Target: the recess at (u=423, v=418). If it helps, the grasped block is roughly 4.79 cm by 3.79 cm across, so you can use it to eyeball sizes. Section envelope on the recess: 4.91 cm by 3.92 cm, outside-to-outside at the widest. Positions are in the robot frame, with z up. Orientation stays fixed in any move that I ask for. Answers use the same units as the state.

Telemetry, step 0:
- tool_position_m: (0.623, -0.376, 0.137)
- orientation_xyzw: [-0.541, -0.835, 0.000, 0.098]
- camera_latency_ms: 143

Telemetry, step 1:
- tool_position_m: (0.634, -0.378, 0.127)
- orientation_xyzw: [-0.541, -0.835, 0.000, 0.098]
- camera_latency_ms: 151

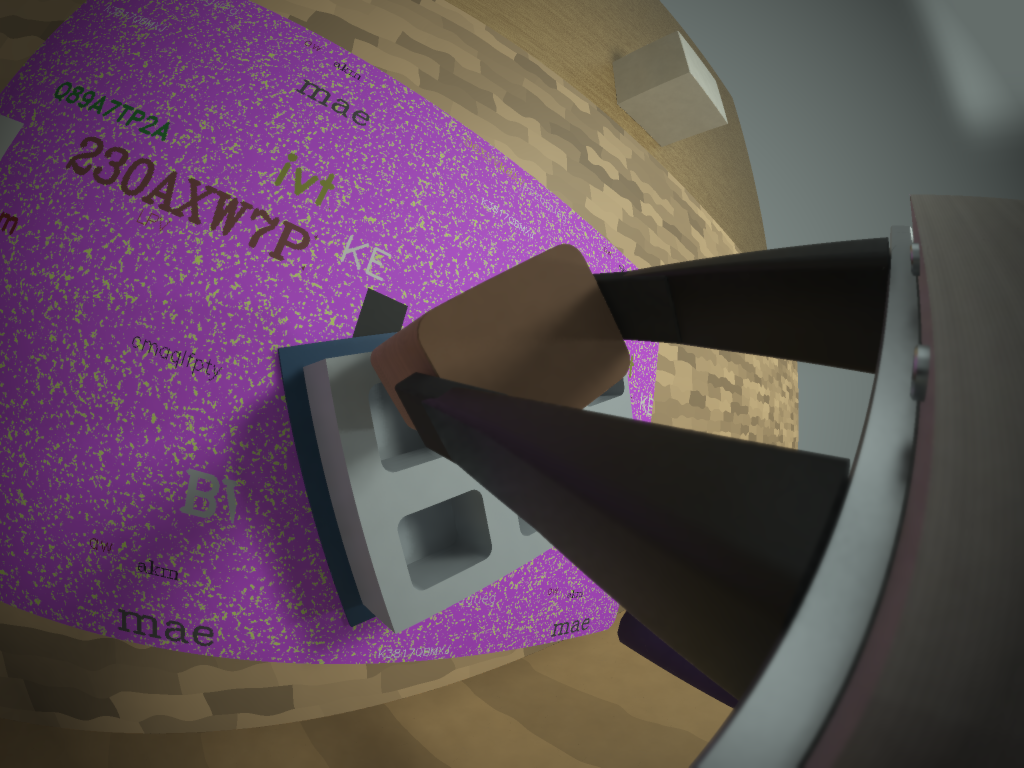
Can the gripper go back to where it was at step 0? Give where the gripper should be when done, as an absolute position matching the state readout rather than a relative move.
(0.623, -0.376, 0.137)

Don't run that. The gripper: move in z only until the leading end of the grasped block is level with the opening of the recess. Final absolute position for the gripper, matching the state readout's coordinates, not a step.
(0.634, -0.378, 0.110)
